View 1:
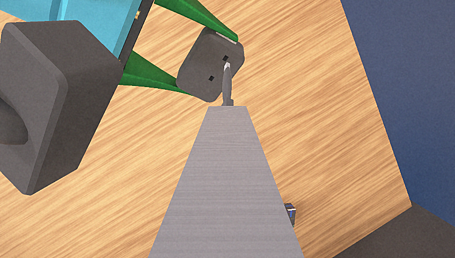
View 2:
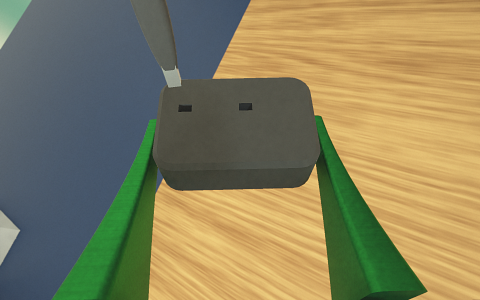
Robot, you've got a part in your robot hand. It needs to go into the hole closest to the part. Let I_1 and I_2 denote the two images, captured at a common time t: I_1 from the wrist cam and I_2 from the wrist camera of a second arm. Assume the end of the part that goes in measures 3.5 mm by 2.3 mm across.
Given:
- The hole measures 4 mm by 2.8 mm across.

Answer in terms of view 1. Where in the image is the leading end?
[227, 64]
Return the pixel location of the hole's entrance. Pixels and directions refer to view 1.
[225, 58]
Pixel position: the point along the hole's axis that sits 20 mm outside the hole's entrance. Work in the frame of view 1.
[225, 73]
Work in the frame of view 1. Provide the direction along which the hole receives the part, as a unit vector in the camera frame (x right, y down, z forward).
[0.00, -0.67, 0.75]
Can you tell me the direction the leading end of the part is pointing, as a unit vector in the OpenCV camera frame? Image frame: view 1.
[0.00, -0.64, 0.77]
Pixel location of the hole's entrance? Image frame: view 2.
[185, 108]
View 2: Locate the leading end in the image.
[175, 83]
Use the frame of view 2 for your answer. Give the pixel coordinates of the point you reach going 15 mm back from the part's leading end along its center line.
[161, 40]
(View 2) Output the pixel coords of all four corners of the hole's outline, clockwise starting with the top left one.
[178, 104], [192, 104], [191, 111], [178, 111]
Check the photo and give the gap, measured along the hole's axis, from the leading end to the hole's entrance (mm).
10.3
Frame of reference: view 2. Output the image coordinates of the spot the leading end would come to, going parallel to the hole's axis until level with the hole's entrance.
[181, 106]
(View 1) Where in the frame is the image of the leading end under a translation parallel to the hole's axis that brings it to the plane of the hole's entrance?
[227, 57]
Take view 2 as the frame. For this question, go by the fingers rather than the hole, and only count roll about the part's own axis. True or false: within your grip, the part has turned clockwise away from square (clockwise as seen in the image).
True
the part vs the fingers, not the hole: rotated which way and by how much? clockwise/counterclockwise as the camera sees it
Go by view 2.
clockwise, 28°
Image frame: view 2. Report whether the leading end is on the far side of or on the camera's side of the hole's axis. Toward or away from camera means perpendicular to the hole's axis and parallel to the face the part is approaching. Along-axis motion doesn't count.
far side
